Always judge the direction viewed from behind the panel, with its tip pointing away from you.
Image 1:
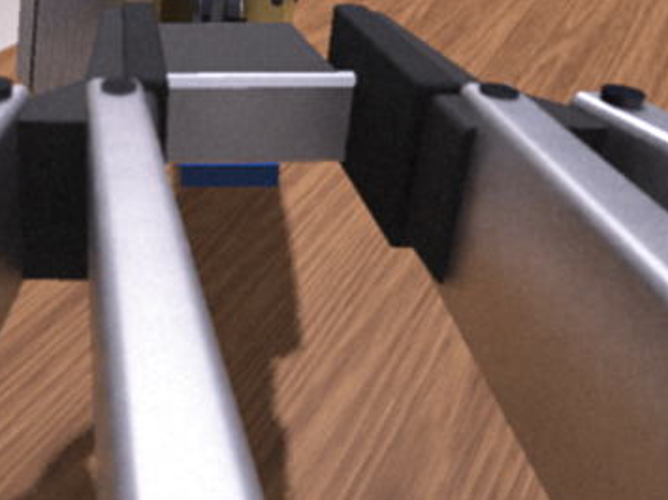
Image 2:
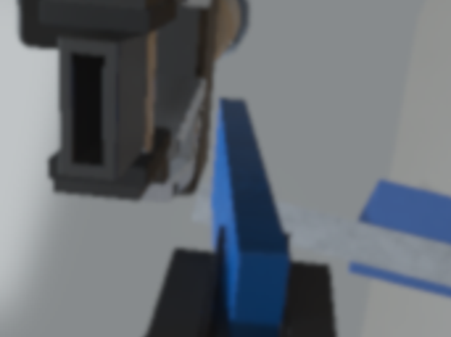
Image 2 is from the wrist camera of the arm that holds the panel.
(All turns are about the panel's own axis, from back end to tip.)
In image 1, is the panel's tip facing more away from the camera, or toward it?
toward
